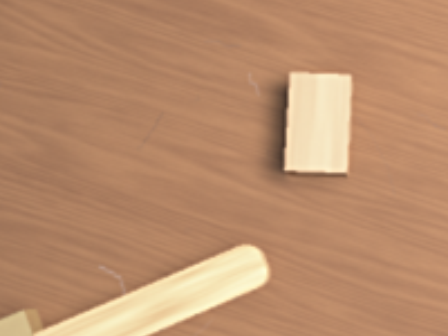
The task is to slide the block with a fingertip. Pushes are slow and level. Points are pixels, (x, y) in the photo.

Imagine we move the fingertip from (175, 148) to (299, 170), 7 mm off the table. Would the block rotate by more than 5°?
Yes
